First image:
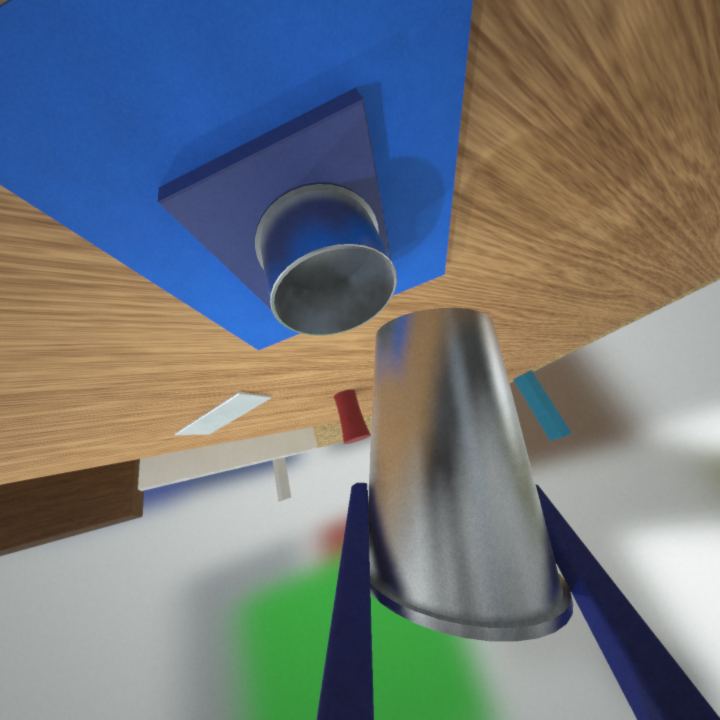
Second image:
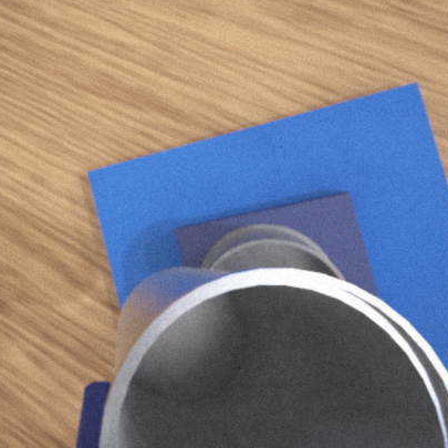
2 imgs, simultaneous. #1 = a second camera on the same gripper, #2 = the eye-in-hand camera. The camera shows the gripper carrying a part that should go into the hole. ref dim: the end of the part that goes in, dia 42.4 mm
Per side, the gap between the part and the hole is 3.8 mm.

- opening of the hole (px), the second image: (274, 311)
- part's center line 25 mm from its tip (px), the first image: (437, 402)
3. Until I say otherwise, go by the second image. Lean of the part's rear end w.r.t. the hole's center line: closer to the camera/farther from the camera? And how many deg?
7 degrees closer
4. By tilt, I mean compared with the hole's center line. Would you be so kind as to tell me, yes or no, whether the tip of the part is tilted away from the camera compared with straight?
Yes
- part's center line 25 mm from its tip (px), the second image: (203, 358)
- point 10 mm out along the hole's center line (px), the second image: (277, 320)
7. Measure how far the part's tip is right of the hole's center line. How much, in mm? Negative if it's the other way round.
-30
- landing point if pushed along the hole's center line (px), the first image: (404, 281)
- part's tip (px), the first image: (431, 335)
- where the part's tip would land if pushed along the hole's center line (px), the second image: (190, 308)
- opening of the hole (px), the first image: (337, 299)
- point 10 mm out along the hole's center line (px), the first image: (343, 319)
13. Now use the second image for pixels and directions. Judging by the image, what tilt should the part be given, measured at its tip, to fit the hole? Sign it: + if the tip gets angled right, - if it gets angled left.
17°
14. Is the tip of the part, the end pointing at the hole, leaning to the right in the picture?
No
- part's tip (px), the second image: (183, 334)
